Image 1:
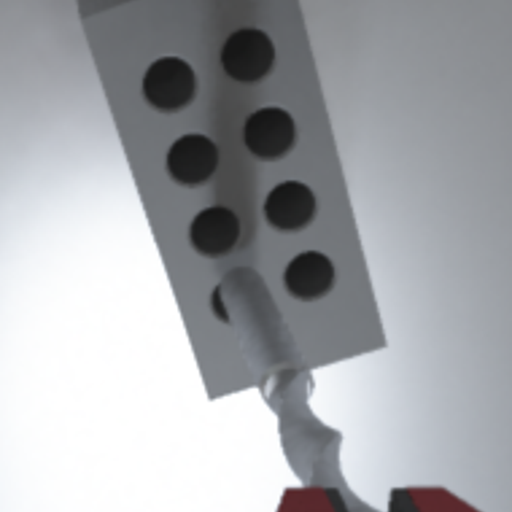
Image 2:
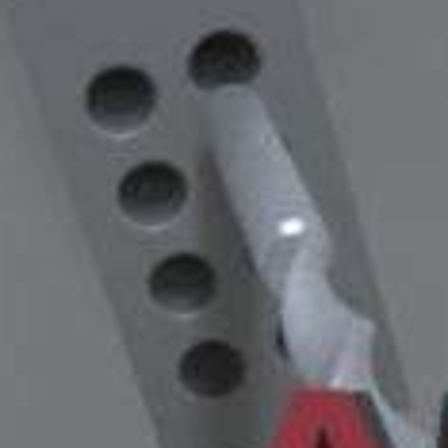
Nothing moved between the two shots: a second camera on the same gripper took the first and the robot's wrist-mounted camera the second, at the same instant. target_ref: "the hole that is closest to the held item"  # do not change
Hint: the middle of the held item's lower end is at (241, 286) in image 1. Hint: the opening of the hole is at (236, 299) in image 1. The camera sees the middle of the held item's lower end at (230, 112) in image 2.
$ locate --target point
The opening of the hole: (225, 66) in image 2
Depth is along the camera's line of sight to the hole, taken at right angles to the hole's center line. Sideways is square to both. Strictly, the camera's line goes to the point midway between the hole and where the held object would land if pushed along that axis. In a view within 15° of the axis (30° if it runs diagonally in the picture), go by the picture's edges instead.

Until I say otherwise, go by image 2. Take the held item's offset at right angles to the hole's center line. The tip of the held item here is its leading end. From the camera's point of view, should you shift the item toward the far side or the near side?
The near side

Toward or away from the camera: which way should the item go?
Toward the camera

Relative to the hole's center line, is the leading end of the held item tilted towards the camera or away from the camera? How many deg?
1 deg towards

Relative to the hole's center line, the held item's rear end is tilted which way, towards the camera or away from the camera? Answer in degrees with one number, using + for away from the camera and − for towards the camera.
1
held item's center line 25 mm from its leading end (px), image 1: (264, 337)
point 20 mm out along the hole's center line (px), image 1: (253, 341)
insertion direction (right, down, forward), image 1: [0.00, -0.41, 0.91]
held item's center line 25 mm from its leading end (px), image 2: (263, 185)
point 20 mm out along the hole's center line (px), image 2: (250, 116)
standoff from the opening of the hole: 5.1 mm
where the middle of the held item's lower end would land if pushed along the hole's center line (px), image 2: (224, 100)
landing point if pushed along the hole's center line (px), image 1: (237, 276)

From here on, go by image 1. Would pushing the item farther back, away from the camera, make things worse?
No

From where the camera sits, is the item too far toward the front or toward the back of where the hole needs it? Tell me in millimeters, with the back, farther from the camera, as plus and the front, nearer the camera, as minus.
-4.3 mm
